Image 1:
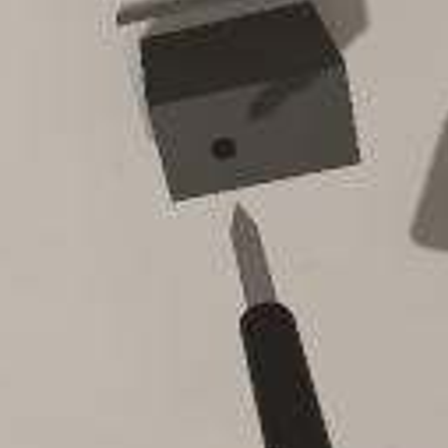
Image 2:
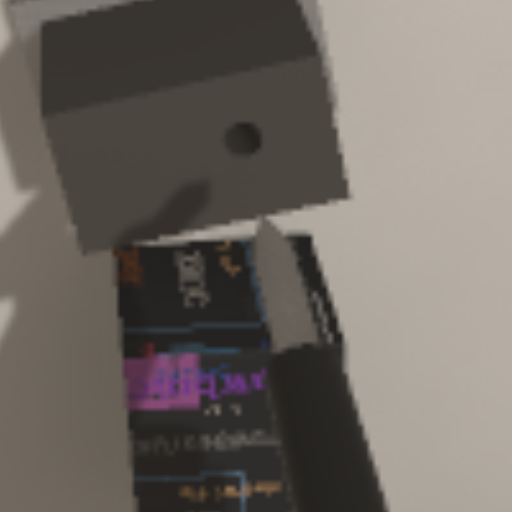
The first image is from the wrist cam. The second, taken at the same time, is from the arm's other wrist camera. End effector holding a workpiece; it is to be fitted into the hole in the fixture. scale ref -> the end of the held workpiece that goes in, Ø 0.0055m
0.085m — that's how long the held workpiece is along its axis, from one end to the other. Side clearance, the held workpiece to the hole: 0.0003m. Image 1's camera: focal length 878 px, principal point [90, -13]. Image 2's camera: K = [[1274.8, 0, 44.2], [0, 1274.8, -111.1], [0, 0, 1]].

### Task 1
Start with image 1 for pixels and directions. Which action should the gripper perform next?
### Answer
It's lined up and straight, so push it straight in.
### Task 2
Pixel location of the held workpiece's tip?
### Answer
[237, 204]
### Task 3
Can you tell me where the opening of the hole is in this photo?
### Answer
[223, 149]
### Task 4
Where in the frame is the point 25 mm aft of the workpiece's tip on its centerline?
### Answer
[259, 293]
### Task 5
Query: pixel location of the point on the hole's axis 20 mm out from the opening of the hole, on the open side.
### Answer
[237, 205]
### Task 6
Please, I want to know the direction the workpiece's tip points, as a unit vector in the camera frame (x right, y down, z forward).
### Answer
[-0.01, -0.41, 0.91]
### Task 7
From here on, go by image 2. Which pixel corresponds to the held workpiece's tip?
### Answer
[263, 216]
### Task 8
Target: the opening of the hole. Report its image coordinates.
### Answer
[242, 139]
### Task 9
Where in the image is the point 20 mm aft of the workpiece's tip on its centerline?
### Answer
[287, 309]
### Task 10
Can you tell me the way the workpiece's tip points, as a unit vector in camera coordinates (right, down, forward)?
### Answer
[0.01, -0.35, 0.94]
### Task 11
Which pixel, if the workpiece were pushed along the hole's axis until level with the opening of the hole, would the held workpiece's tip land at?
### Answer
[242, 140]
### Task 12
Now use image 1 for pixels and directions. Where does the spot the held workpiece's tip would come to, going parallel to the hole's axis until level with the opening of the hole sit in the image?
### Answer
[224, 148]
